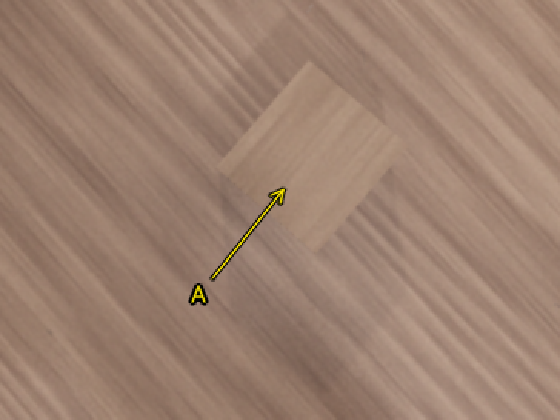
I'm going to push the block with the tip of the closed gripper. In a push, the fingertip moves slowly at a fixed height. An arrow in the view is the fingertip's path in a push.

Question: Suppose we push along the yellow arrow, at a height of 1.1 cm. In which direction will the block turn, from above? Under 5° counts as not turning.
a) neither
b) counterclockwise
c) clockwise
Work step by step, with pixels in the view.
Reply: The push goes from (212, 278) to (283, 189).
In the view, it goes mostly up.
The center of mass is at (308, 158).
The push's line passes through the center of mass.
Pushing up, through the center of mass, slides it with almost no turn.
Answer: a
